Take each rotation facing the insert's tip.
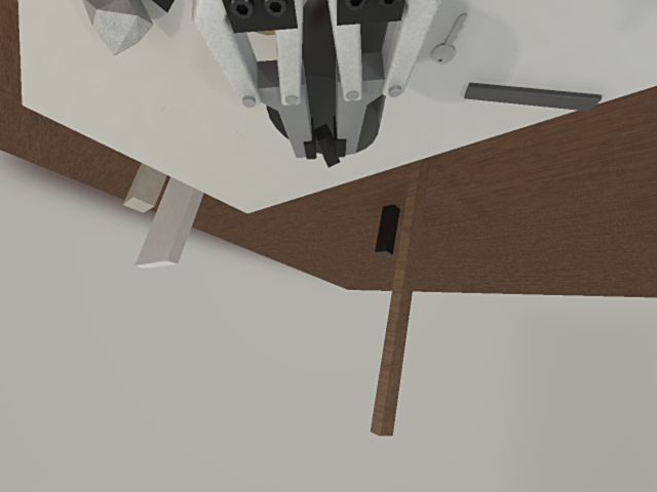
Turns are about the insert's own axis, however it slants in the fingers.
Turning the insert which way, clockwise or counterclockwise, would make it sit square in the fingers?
counterclockwise
